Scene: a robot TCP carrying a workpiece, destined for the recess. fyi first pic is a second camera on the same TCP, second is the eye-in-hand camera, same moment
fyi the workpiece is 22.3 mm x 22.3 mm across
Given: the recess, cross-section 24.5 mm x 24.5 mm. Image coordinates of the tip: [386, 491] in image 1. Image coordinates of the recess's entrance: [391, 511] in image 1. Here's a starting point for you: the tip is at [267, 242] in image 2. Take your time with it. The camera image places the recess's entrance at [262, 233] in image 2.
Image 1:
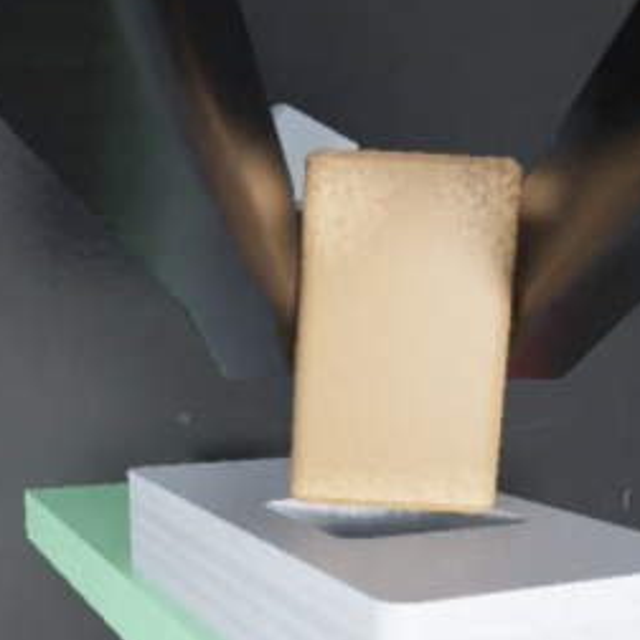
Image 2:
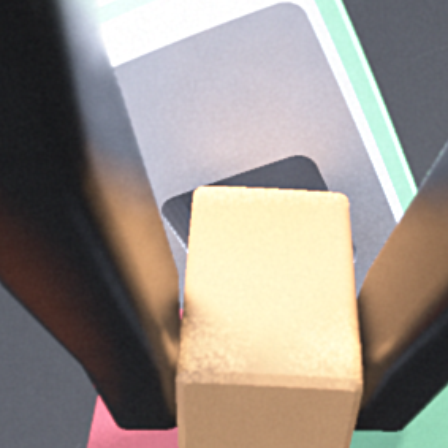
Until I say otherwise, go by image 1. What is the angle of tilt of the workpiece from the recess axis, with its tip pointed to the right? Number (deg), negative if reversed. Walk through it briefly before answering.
Tip at [386, 491]
30 mm back along its center line: [403, 228]
If it were straight, that would be at [389, 228]
The difference has a component of 14.3 px to the right
At about 8.95 px/mm, that's 14.3 / 8.95 = 1.6 mm
Its rear end leans asin(1.6 / 30) = 3° that way, so its tip points to the left
=> -3
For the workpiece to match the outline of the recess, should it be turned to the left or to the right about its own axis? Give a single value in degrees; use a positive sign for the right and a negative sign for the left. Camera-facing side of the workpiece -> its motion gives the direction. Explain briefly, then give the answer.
Across its tip, its midline runs from [300, 486] to [472, 495]
Matched to the recess, that would run from [307, 493] to [459, 488]
So it's rolled about 25° to the left
=> +25
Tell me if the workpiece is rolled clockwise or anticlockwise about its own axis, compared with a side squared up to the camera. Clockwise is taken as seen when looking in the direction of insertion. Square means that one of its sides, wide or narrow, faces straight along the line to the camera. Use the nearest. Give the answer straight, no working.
anticlockwise
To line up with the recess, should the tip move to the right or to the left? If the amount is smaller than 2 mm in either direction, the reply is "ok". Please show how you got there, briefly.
Tip at [386, 491], recess at [391, 511]
Gap along the axis ≈ 2.5 mm
Pushed straight in, it lands at [385, 512]
Its miss has a component of 6.0 px to the left
Scale that way ≈ 8.48 px/mm
Offset = 6.0 / 8.48 = 0.7 mm
=> ok
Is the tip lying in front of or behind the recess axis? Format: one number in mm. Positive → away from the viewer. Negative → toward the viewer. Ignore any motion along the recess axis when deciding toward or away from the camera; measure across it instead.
-0.5
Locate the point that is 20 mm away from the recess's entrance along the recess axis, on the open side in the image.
[394, 341]
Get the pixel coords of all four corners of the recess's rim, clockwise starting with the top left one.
[257, 502], [428, 488], [539, 521], [344, 541]
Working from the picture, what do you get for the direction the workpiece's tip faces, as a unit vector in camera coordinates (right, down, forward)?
[-0.05, 0.98, 0.21]
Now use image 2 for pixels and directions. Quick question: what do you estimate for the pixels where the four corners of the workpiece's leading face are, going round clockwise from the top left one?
[200, 187], [342, 194], [328, 292], [200, 286]
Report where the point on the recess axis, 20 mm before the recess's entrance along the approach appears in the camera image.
[268, 328]
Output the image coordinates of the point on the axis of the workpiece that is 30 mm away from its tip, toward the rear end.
[266, 394]
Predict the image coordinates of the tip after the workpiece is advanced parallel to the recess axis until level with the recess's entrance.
[267, 231]
